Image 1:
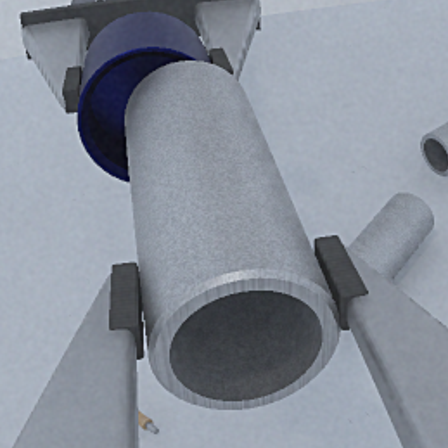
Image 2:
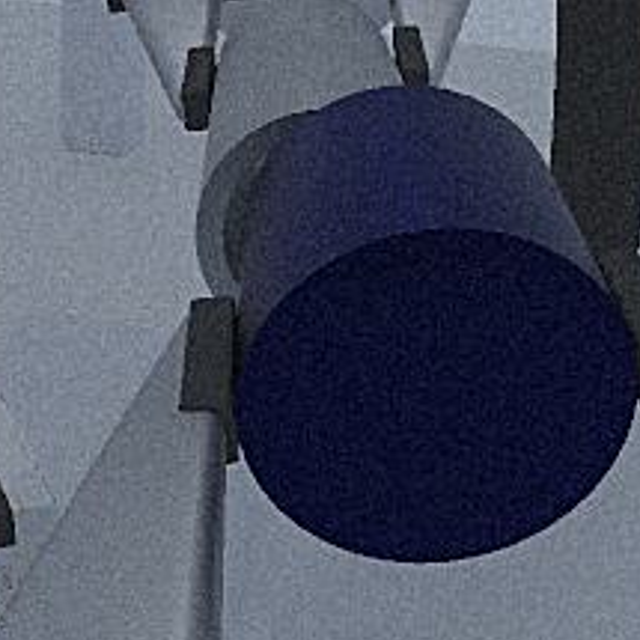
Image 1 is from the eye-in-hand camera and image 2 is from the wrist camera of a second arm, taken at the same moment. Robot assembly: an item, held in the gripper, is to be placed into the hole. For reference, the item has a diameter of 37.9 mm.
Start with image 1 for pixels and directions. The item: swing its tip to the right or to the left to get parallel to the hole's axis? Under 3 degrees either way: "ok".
ok
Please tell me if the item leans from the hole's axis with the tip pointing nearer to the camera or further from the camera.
nearer
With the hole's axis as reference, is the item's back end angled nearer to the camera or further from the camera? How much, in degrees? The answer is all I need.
5 degrees further
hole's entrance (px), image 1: [151, 119]
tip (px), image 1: [187, 119]
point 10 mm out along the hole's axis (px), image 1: [153, 132]
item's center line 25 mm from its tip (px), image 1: [198, 161]
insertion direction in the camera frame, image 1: [-0.14, -0.46, 0.88]
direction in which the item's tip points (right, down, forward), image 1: [-0.16, -0.53, 0.83]
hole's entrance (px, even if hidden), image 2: [402, 234]
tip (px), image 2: [326, 236]
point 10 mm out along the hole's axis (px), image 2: [396, 204]
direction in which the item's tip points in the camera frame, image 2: [0.11, 0.29, -0.95]
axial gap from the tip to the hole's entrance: 3 mm
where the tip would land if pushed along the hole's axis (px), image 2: [327, 244]
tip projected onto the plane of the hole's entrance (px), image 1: [187, 115]
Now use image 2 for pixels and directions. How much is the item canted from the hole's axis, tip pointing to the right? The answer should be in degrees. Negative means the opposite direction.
+1
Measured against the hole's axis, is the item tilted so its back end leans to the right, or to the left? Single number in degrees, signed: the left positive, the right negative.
+1
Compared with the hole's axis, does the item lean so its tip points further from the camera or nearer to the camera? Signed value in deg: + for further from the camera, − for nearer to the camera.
-5
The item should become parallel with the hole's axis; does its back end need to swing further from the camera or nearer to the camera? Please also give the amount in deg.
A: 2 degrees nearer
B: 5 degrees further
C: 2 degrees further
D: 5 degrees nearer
D
